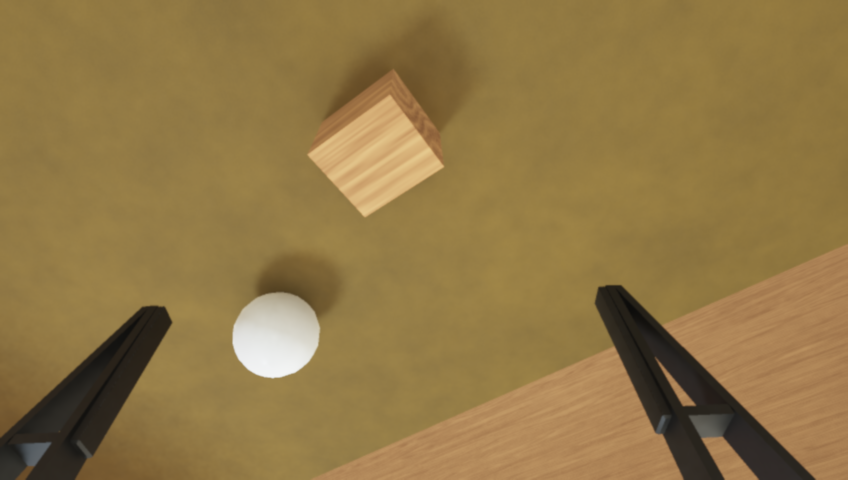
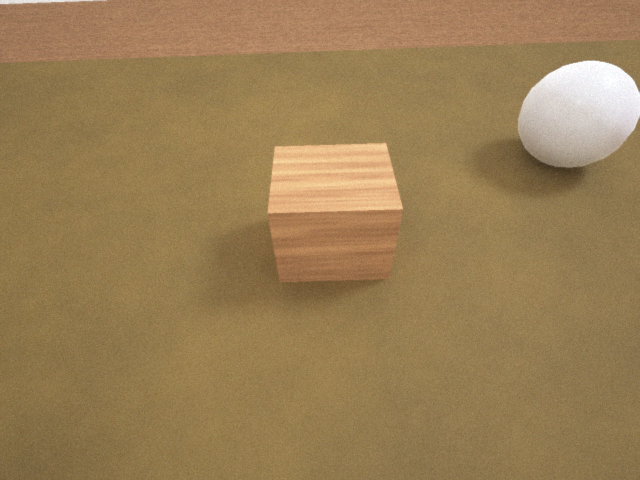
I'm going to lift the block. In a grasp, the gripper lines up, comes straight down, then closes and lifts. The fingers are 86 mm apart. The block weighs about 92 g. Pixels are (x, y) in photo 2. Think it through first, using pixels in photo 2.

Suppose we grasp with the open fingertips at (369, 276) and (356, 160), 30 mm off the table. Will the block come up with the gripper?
Way in: clear.
The fingers overlap it by 21 mm from their tips.
Width at the pads: 50 mm
Once gripped, the pads press on it head-on.
Weight: about 92 g
Center of mass: (332, 213), 15 mm horizontally from the middle of where it's gripped
The pads can hold that.
Answer: Yes
